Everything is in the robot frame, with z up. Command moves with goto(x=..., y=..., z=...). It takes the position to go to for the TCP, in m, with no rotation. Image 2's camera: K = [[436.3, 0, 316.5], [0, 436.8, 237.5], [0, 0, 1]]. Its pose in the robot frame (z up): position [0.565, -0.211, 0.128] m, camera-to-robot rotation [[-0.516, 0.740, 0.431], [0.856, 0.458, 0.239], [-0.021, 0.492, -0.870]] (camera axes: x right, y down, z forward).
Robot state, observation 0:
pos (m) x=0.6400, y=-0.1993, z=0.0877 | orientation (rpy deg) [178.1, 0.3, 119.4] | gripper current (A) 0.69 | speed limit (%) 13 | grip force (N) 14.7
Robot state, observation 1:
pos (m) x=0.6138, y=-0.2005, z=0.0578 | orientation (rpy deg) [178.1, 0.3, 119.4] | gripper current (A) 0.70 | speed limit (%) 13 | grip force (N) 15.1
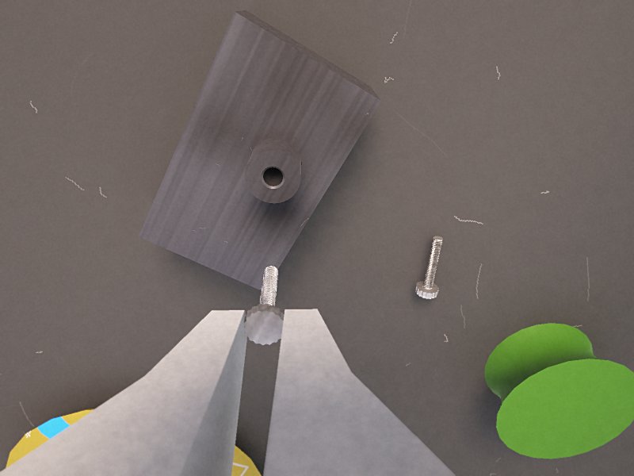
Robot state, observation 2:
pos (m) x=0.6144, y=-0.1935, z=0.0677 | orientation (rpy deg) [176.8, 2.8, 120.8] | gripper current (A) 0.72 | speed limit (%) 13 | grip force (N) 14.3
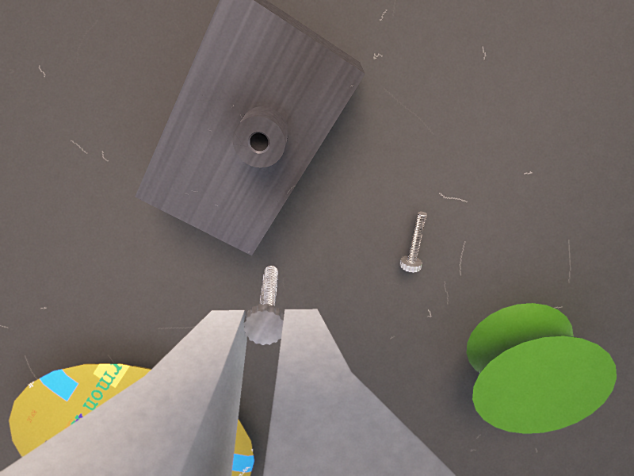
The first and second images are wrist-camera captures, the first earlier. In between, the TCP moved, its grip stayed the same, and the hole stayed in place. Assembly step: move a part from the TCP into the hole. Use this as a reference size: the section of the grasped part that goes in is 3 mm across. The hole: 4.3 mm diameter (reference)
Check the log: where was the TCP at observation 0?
x=0.6400, y=-0.1993, z=0.0877

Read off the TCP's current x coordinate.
0.6144

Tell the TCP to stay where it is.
goto(x=0.6144, y=-0.1935, z=0.0677)

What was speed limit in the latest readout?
13%
